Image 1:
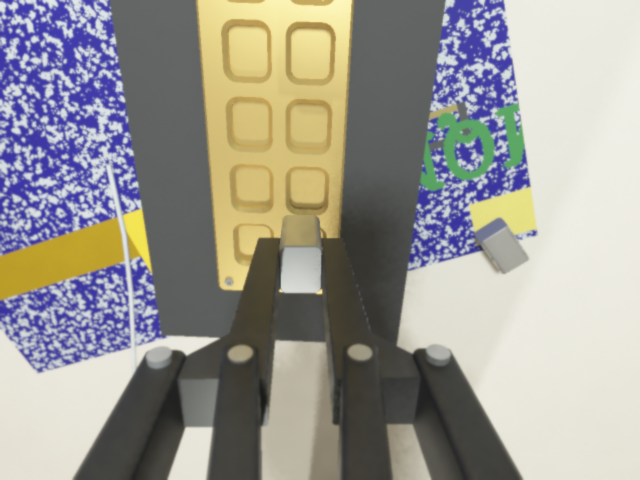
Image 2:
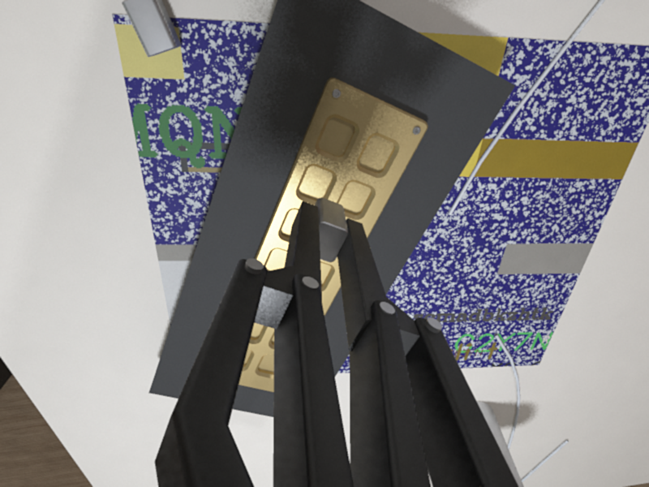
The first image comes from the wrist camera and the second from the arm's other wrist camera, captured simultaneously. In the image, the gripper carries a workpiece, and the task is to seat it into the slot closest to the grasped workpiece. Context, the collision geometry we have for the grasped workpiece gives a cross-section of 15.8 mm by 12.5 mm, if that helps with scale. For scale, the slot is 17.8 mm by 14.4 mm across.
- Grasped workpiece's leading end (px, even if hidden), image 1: x=300, y=236
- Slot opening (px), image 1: x=307, y=191
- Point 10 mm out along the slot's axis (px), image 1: x=305, y=200
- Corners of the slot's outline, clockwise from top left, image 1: x=290, y=170, x=325, y=171, x=323, y=211, x=289, y=210
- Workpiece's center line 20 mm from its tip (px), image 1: x=300, y=264
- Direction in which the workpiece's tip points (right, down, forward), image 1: [-0.04, -0.42, 0.90]
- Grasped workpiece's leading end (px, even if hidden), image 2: x=324, y=216
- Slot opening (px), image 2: x=316, y=185
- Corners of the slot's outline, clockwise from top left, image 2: x=310, y=165, x=335, y=175, x=321, y=204, x=297, y=195
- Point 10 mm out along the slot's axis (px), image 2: x=317, y=192
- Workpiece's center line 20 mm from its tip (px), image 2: x=326, y=238
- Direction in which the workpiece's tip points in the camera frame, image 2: [-0.03, -0.49, 0.87]
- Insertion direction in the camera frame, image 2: [-0.10, -0.49, 0.87]
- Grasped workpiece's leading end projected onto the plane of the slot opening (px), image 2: x=317, y=183
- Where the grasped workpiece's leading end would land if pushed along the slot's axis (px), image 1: x=306, y=194
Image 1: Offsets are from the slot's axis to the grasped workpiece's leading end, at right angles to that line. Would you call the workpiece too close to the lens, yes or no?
No
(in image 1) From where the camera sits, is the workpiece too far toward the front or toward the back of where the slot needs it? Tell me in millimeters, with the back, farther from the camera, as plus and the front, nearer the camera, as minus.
+1.3 mm
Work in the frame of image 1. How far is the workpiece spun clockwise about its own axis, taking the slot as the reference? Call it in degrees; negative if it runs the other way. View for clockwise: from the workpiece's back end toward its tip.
-1
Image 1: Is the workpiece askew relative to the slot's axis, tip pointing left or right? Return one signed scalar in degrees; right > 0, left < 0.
-3
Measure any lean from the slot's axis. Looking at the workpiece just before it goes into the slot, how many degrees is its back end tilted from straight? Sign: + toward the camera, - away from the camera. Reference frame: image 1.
+2°
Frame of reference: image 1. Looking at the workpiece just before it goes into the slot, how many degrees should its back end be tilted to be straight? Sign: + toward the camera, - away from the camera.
-2°
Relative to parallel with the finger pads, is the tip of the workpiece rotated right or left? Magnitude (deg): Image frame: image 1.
0°
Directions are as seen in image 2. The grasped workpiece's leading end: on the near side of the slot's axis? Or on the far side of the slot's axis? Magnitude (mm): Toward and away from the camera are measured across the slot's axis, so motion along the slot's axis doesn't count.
Near side, 1.0 mm
